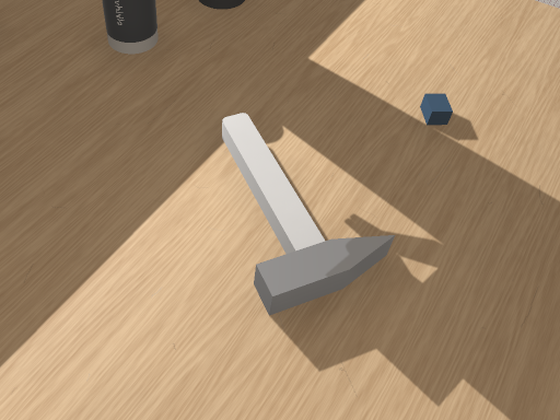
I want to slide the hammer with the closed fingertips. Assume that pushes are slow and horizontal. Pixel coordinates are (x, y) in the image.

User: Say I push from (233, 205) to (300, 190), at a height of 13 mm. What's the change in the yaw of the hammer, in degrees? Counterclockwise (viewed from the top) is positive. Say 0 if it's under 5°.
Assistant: -28
